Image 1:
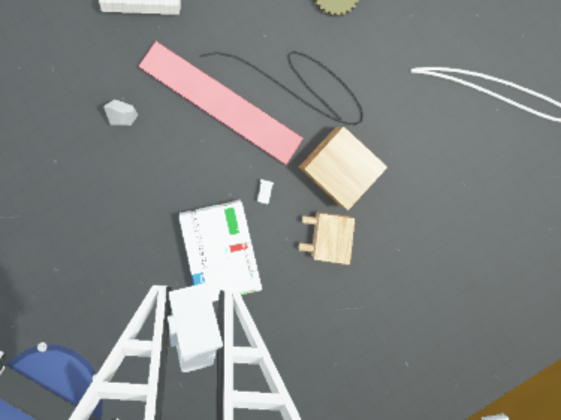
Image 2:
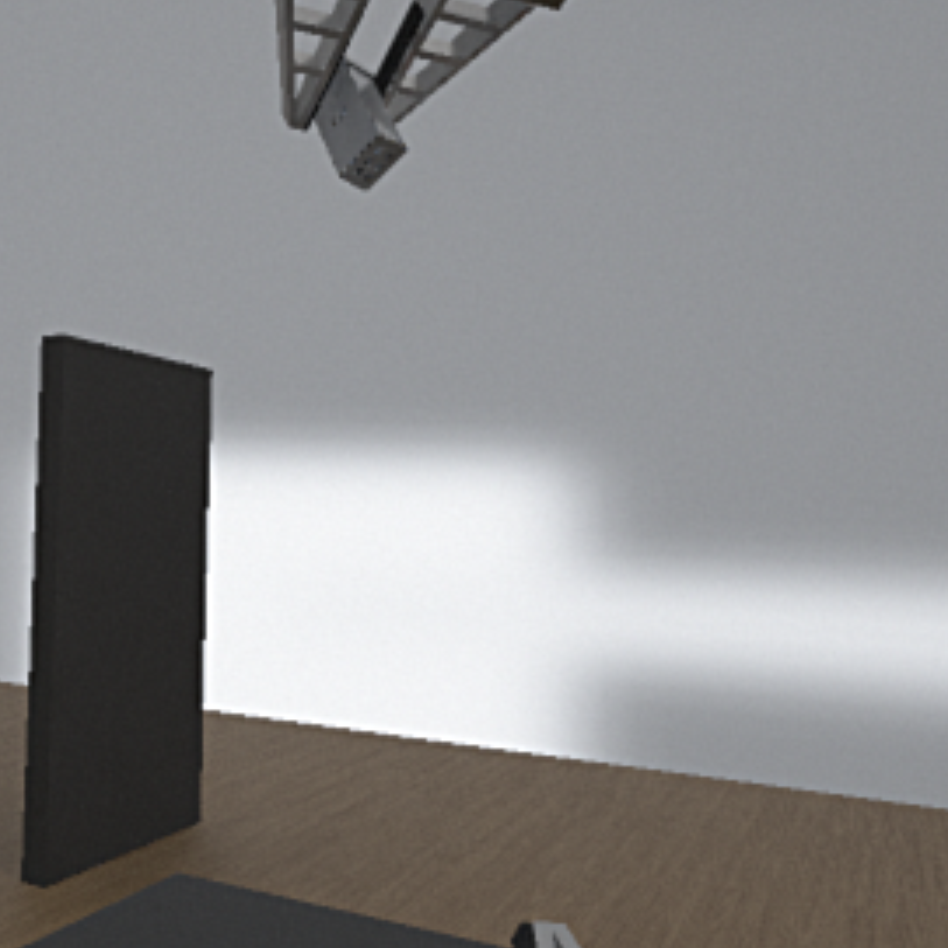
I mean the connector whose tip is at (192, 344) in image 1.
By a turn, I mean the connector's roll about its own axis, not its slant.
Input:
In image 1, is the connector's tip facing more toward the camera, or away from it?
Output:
away
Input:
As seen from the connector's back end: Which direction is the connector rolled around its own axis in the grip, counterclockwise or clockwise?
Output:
counterclockwise
